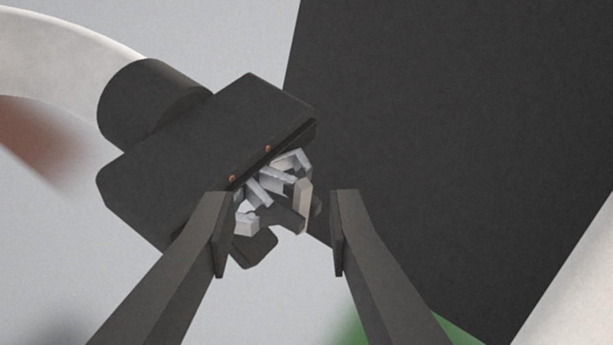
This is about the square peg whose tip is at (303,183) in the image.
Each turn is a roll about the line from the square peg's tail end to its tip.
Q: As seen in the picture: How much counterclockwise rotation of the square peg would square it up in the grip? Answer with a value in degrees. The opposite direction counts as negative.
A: 23
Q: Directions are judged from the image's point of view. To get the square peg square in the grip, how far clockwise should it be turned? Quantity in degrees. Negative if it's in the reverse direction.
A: -23
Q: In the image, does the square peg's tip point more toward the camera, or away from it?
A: Toward
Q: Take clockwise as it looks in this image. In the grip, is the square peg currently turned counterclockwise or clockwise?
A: Clockwise
